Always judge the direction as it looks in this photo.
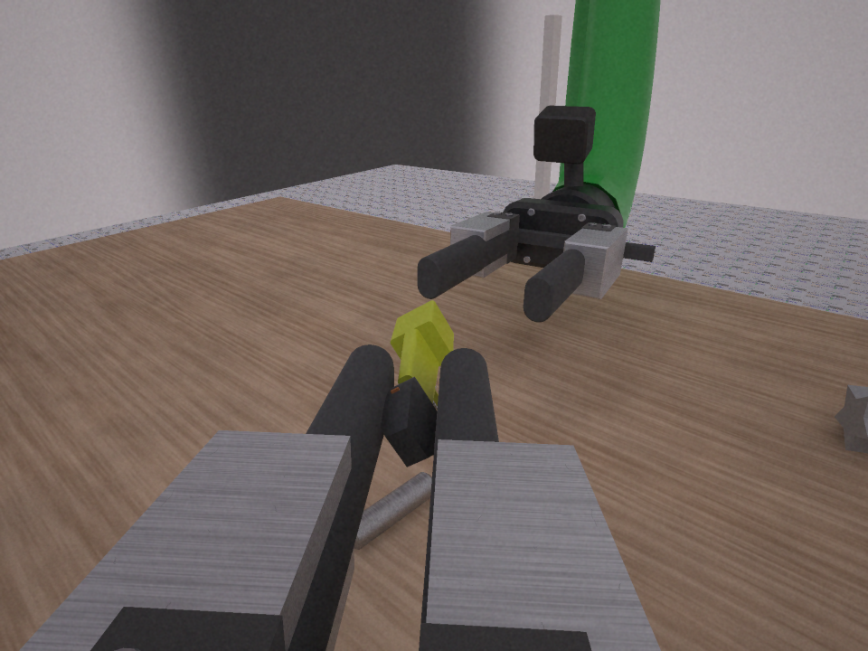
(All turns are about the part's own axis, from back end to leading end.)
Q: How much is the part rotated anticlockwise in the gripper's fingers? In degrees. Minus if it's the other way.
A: 31
